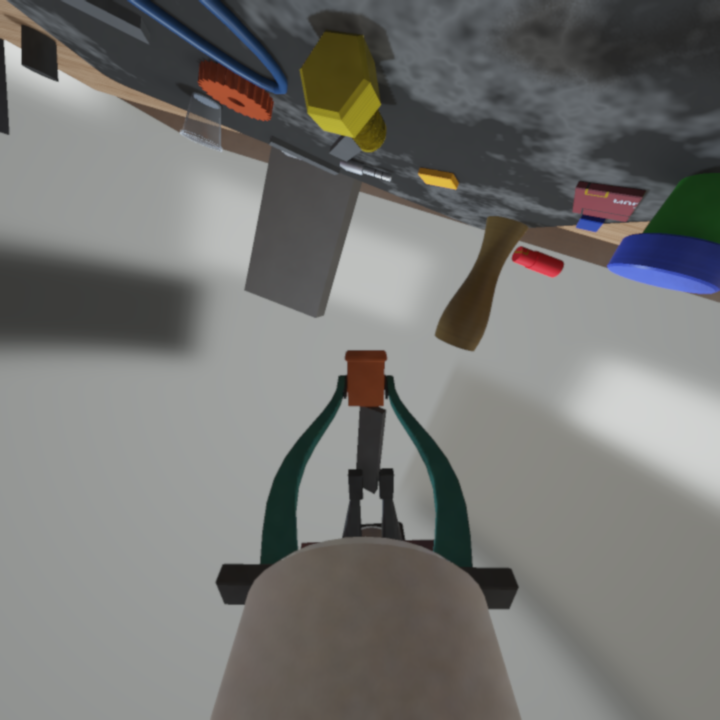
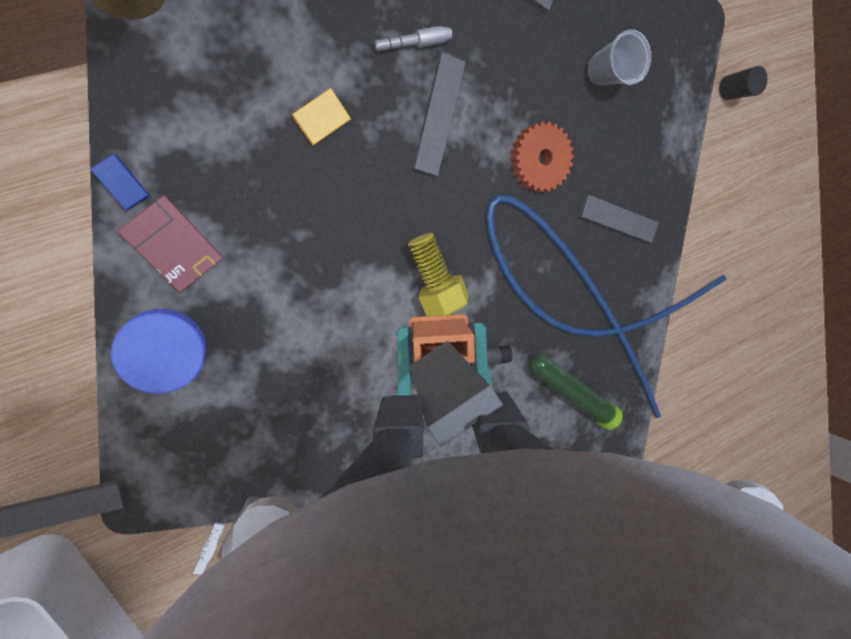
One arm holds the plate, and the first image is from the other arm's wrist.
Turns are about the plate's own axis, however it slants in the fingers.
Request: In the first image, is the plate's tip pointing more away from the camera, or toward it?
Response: Toward
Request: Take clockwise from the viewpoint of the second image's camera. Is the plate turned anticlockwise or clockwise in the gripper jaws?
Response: Anticlockwise
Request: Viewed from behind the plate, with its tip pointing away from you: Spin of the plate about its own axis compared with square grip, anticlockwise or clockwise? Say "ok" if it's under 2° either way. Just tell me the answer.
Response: Anticlockwise
